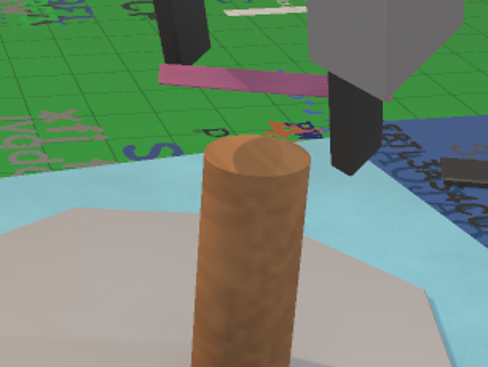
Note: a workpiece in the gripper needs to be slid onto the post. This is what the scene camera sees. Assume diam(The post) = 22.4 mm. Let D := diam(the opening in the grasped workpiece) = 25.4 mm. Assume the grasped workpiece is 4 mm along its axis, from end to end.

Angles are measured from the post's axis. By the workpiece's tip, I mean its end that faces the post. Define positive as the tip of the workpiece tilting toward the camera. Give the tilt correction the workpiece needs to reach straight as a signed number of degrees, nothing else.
-20
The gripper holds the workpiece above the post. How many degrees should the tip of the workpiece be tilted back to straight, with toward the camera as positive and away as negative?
-20°
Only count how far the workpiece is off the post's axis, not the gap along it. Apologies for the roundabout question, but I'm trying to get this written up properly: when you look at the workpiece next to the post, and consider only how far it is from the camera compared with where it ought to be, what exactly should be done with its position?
Move it farther from the camera
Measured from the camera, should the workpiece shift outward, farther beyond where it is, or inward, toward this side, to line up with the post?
Outward
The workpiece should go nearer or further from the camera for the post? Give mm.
Further, 5.8 mm.
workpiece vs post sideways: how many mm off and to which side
2.1 mm, right
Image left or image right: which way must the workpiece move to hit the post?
Image left
